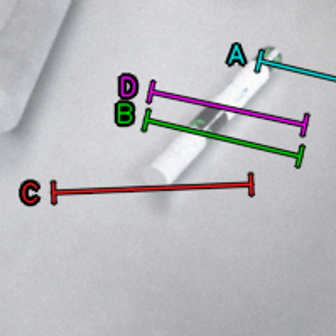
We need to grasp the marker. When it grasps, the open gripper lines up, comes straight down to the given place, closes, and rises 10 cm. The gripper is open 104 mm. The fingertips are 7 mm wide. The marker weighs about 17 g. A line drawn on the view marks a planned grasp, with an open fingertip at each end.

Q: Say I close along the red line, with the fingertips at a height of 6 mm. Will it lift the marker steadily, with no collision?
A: No
